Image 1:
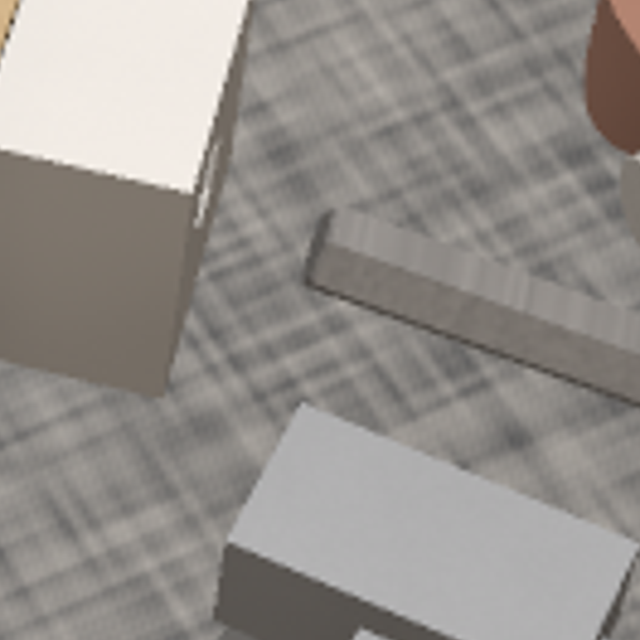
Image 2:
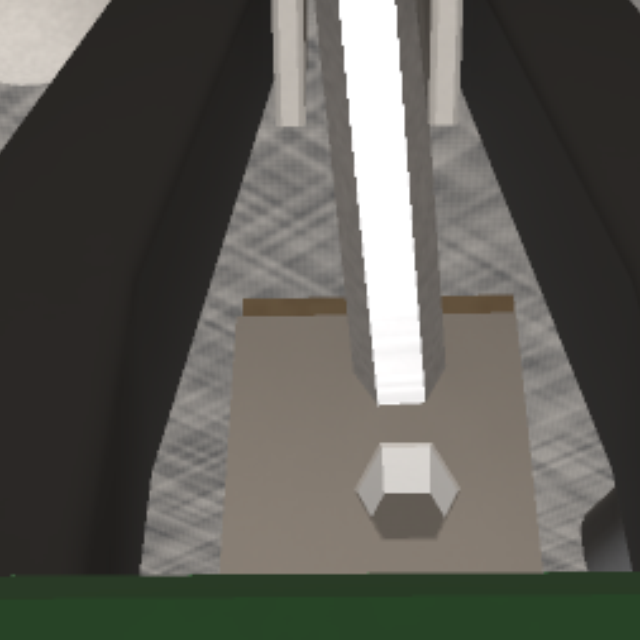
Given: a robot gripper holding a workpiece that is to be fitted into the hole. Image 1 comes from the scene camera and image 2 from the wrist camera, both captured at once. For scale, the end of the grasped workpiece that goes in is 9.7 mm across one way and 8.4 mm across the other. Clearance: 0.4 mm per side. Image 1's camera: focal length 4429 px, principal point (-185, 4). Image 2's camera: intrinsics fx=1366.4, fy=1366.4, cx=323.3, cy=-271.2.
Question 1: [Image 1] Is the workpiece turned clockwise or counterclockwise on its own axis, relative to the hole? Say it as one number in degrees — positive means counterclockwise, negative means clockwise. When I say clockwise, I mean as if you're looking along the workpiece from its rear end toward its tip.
1.7
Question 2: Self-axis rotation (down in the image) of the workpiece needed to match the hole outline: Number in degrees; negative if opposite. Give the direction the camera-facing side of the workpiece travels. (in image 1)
-1.7
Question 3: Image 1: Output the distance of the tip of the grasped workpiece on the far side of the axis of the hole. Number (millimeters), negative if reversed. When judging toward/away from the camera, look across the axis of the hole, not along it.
5.3
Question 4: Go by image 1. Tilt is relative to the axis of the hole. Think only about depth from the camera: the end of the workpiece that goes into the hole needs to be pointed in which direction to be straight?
Away from the camera
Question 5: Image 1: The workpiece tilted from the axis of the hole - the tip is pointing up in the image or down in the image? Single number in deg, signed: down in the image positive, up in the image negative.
-6.9
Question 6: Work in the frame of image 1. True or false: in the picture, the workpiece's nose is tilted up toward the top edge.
True
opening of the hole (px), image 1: (208, 180)
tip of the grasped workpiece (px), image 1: (317, 244)
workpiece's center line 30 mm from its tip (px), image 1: (592, 344)
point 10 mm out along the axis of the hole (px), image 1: (306, 202)
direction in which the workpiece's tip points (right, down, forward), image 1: [-0.94, -0.34, -0.05]
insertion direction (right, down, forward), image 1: [-0.96, -0.22, 0.16]
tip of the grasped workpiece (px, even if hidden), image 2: (399, 373)
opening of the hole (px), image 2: (407, 490)
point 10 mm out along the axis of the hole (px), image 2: (406, 446)
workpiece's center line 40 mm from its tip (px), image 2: (373, 63)
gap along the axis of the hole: 11.8 mm
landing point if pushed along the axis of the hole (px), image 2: (401, 427)
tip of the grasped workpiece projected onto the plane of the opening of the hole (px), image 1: (203, 218)
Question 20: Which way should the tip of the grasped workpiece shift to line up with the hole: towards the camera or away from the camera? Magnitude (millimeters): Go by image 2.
towards, 6.6 mm
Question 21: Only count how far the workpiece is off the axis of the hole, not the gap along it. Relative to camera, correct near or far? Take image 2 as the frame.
Near
